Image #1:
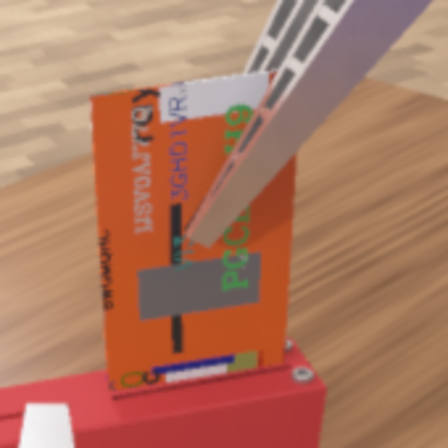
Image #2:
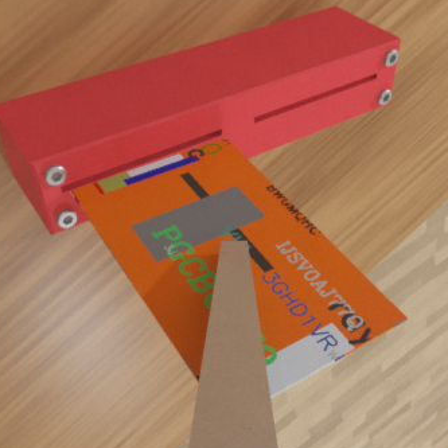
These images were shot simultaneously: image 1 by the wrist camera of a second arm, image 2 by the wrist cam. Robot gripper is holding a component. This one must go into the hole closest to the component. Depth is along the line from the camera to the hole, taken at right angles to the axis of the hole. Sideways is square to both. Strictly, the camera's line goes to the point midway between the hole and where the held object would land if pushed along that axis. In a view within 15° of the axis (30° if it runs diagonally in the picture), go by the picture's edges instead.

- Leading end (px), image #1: [196, 377]
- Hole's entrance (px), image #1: [202, 382]
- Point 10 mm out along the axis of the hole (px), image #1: [203, 354]
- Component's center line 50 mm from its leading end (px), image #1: [196, 218]
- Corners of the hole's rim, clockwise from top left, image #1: [111, 395], [289, 364], [292, 368], [113, 400]
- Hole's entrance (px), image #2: [146, 159]
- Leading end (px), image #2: [152, 163]
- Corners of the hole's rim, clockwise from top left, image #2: [60, 186], [221, 129], [221, 135], [62, 193]
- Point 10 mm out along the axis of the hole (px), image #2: [161, 175]
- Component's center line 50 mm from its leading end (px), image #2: [239, 267]
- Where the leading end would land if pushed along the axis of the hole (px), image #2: [150, 161]
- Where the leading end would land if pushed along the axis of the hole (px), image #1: [196, 380]
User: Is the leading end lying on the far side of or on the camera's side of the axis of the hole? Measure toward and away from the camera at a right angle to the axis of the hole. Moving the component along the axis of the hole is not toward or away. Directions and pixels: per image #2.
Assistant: Far side
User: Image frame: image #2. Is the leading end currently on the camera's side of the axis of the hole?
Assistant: No
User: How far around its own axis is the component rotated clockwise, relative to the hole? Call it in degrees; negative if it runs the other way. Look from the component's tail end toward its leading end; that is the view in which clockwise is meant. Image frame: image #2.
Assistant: 1
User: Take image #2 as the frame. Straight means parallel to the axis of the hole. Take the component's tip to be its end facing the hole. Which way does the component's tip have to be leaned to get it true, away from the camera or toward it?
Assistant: Away
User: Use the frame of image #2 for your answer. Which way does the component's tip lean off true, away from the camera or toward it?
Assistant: Toward
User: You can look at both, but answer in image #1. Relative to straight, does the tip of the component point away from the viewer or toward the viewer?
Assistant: toward
